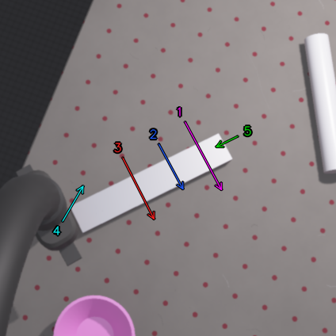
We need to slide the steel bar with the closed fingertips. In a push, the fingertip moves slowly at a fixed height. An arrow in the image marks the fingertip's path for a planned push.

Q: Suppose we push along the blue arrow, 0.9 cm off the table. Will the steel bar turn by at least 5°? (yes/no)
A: yes
